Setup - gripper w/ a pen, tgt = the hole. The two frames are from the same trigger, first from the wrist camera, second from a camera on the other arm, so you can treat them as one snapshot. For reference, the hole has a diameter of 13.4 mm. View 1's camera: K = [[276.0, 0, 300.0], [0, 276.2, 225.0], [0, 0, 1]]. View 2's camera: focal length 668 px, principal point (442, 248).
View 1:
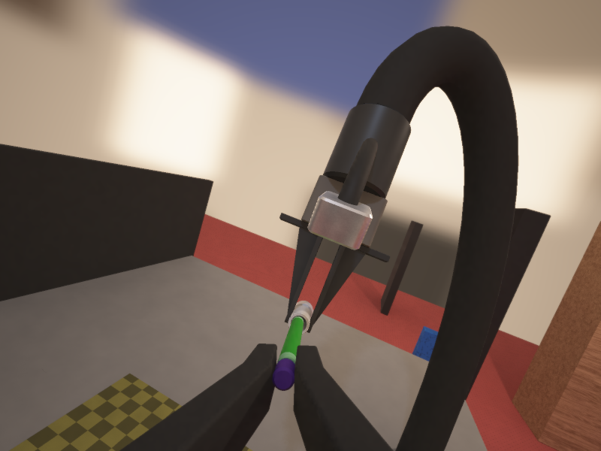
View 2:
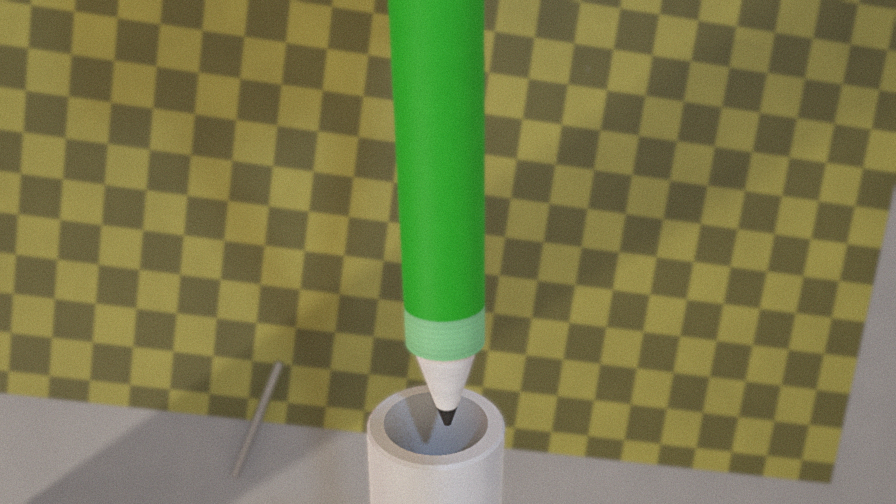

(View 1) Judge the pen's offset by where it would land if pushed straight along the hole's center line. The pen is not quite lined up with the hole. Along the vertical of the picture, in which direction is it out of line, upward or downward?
Upward
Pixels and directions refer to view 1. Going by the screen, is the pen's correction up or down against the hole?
The correction is down on the screen.
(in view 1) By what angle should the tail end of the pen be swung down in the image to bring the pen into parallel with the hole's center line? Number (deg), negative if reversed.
0
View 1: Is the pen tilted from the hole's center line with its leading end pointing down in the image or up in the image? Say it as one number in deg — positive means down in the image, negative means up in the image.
0
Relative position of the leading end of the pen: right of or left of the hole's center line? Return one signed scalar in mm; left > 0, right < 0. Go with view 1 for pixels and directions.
-0.2
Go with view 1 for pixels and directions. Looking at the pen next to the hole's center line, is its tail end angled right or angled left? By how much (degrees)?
1° right
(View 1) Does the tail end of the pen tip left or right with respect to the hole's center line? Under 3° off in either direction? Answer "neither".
neither
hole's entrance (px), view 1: (298, 324)
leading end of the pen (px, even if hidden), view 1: (298, 319)
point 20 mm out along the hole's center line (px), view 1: (296, 329)
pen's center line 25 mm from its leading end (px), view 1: (296, 326)
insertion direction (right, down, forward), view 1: [0.07, 0.13, 0.99]
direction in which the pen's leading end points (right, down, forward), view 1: [0.05, 0.13, 0.99]
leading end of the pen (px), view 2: (447, 423)
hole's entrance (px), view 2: (435, 421)
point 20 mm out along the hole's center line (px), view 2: (435, 279)
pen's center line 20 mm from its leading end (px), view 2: (443, 273)
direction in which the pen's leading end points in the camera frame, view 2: [0.03, 0.93, 0.37]
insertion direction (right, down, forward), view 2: [0.00, 0.93, 0.37]
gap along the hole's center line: 2.6 mm
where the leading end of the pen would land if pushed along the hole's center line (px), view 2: (447, 441)
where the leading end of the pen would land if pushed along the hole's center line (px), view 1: (298, 318)
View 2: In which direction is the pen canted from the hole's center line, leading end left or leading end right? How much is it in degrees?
1° right
